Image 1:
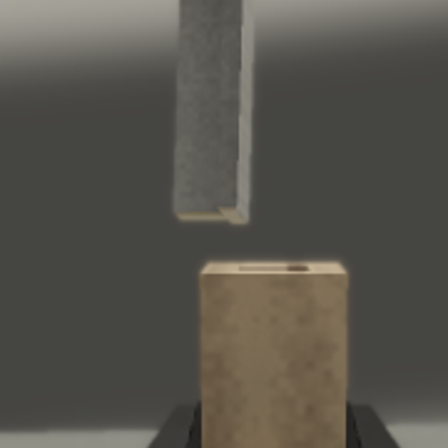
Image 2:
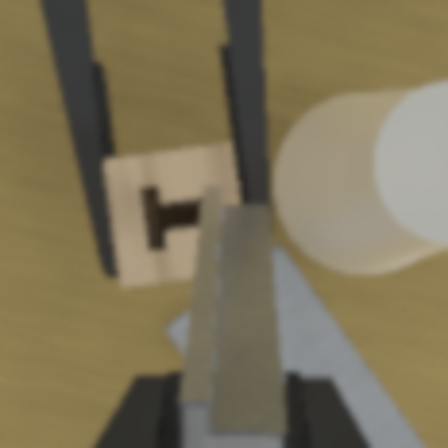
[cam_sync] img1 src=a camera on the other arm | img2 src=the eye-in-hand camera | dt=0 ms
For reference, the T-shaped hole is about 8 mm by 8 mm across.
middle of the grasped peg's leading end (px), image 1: (209, 217)
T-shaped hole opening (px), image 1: (273, 268)
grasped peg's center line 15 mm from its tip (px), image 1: (213, 89)
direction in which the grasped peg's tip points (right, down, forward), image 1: [-0.03, 1.00, -0.06]
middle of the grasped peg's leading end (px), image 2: (236, 217)
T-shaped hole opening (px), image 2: (175, 215)
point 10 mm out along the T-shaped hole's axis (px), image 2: (172, 213)
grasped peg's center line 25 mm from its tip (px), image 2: (235, 268)
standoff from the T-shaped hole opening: 0.0056 m
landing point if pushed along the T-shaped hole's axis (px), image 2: (236, 218)
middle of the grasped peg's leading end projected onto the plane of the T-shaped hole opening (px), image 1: (210, 267)
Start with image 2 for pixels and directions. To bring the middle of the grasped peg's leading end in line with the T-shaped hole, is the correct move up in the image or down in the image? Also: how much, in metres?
0.0003 m up
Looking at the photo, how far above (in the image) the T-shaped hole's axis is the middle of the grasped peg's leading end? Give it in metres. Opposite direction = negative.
-0.0003
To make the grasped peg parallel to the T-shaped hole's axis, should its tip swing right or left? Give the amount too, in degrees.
0°
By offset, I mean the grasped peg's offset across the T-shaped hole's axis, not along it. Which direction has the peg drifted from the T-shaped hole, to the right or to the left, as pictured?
It has drifted to the right.
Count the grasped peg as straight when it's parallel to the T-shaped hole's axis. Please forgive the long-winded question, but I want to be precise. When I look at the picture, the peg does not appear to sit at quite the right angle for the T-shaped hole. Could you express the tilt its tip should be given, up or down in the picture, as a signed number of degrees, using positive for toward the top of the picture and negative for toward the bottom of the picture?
-14°
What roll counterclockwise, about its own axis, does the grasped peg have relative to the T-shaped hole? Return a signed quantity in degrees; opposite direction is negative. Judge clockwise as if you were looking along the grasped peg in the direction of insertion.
-9
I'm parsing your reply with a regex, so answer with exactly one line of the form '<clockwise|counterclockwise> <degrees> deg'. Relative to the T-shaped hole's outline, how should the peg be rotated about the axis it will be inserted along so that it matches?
counterclockwise 9 deg
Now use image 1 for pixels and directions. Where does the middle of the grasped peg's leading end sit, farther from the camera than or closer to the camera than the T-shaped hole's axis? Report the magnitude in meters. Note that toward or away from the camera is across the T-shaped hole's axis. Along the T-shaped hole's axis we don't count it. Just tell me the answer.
0.0016 m farther
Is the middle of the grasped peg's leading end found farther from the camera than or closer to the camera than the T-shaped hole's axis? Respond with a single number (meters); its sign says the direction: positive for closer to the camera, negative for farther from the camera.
-0.0016
